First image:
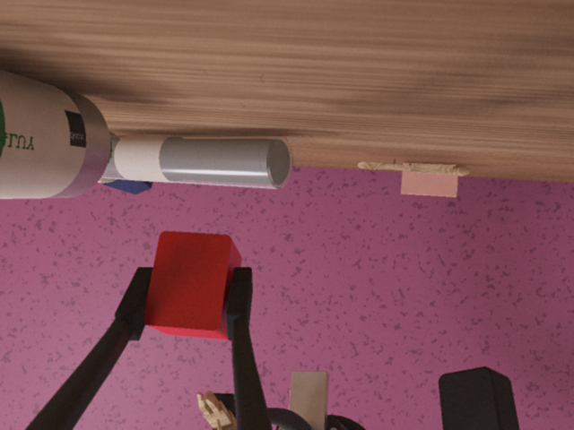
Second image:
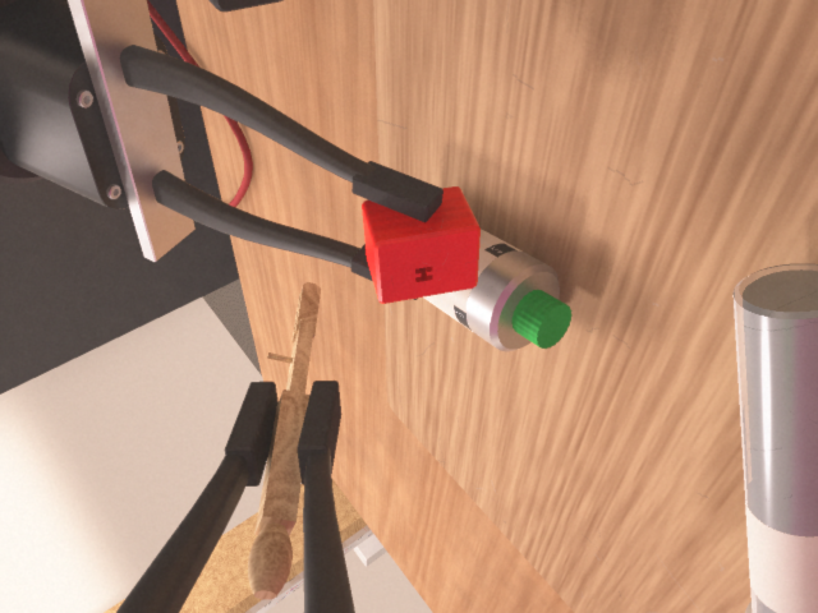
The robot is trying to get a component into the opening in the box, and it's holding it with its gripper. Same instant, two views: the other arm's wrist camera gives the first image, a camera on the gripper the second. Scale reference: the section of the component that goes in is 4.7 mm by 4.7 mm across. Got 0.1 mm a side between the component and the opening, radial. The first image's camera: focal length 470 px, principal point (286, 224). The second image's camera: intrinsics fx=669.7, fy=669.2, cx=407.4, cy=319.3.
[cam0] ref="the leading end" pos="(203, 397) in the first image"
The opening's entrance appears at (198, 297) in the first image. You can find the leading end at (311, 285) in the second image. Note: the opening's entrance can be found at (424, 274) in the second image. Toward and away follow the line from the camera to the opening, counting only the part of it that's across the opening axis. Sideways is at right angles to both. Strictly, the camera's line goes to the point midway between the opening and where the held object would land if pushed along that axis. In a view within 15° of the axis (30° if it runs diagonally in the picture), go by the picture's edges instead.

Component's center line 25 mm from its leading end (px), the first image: (216, 414)
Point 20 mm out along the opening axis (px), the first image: (211, 308)
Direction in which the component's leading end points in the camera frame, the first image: [-0.04, -0.55, -0.83]
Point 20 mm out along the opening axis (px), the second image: (442, 324)
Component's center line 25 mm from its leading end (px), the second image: (300, 358)
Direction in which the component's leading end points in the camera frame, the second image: [0.00, -0.72, 0.69]
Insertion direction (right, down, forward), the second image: [-0.22, -0.69, 0.69]
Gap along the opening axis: 3.5 mm
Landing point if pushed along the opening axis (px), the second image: (309, 276)
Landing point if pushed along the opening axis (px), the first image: (201, 396)
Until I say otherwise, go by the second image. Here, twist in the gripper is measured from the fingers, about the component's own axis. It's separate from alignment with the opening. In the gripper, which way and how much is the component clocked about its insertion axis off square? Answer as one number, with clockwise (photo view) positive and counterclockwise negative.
21.4°
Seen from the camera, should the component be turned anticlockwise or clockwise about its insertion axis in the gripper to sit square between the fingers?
Anticlockwise
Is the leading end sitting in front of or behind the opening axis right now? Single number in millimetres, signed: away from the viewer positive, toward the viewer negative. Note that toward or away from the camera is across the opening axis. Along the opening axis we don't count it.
-9.8
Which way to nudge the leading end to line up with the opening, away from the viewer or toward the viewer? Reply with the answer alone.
Away
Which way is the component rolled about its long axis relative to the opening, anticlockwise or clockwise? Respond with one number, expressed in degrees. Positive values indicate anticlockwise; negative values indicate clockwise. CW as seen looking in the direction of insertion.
-21.4
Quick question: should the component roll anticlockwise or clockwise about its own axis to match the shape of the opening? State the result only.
Anticlockwise
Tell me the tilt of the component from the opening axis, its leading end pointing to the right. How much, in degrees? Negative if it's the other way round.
12.6
